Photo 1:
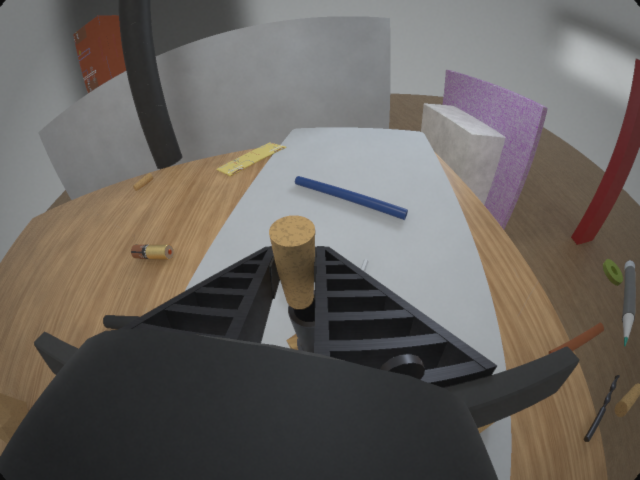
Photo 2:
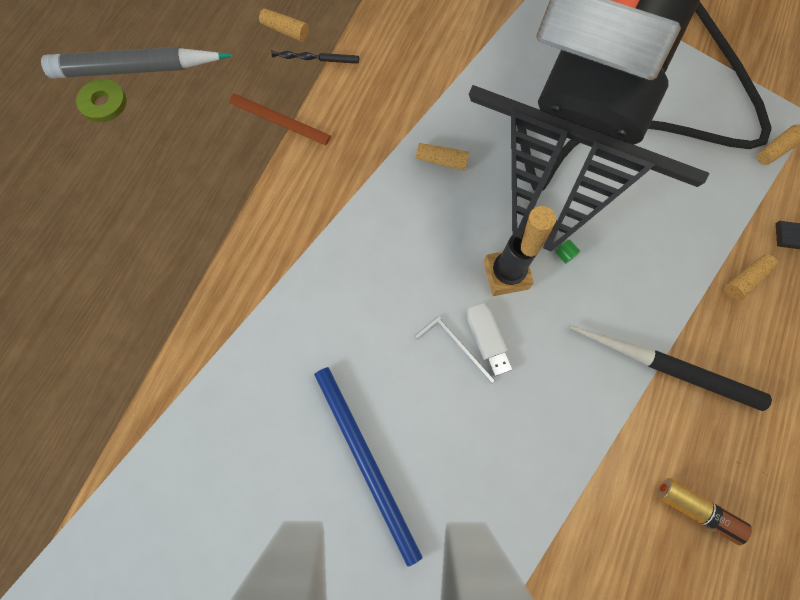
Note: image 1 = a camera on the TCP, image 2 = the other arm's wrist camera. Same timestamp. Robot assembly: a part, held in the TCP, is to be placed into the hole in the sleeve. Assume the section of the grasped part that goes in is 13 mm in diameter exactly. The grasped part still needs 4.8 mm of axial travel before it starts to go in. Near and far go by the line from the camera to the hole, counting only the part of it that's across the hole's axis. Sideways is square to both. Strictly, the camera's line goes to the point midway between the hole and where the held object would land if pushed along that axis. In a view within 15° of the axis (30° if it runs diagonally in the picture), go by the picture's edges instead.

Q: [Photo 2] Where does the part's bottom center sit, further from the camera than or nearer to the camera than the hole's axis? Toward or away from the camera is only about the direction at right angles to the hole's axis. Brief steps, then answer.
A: Photo 2: bottom at (530, 247), hole at (524, 244)
Photo 1: bottom at (299, 297), hole at (309, 307)
Let g be the gap along the axis, d the offset away from photo 2's camera, and s the offset to the right in photo 2
s ≈ 3.9 mm
In photo 2 it looks 0.4 mm out along the axis: 0.45 g + 0.89 d - 0.01 s = 0.4
In photo 1 it looks 5.0 mm out along the axis: 0.51 g - 0.82 d + 0.25 s = 5.0
Solving: g = 4.8 mm, d = -1.9 mm
=> Nearer

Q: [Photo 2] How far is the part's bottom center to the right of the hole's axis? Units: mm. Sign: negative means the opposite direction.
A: 3.9

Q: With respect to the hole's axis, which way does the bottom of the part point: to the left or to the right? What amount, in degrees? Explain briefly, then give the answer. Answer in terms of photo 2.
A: Bottom at (530, 247)
30 mm back along its center line: (540, 223)
If it were straight, that would be at (544, 225)
The difference has a component of 4.5 px to the left
At about 1.92 px/mm, that's 4.5 / 1.92 = 2.3 mm
Its rear end leans asin(2.3 / 30) = 4° that way, so its bottom points to the right
=> Right, 4 deg
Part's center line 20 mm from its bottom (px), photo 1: (295, 265)
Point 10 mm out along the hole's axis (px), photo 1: (306, 294)
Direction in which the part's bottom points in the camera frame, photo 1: [0.00, 0.72, 0.70]
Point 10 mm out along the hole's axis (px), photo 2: (528, 238)
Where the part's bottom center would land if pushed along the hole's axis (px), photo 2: (528, 250)
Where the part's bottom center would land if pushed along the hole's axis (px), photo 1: (301, 303)

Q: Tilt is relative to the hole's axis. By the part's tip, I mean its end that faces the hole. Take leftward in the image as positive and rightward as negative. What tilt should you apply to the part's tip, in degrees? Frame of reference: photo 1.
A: -4°

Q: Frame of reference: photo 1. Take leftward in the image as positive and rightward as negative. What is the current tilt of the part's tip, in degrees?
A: 4°

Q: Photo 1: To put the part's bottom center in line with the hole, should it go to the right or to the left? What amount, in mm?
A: Right, 3.1 mm
